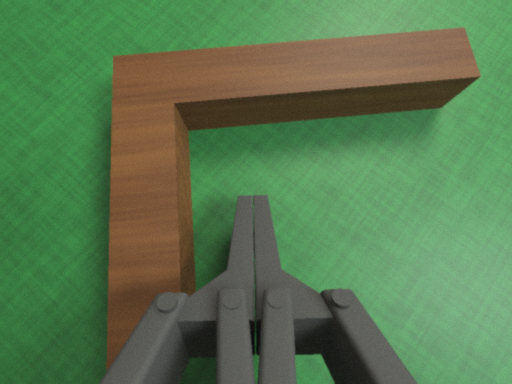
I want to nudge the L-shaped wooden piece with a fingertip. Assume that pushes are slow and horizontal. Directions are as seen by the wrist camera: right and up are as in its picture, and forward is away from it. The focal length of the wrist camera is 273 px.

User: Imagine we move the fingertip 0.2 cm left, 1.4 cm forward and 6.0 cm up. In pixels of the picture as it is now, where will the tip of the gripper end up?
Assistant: [249, 75]

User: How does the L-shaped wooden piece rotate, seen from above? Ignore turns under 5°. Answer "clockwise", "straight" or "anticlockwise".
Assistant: straight
